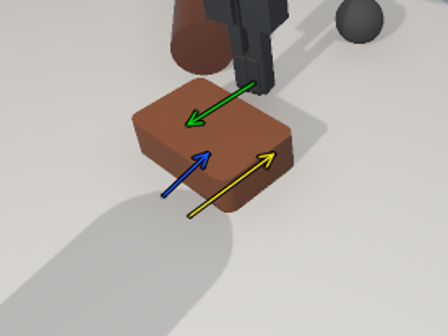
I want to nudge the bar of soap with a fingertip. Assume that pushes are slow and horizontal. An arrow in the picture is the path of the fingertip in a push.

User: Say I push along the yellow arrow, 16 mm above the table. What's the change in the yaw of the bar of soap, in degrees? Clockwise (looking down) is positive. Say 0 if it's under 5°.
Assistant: -40
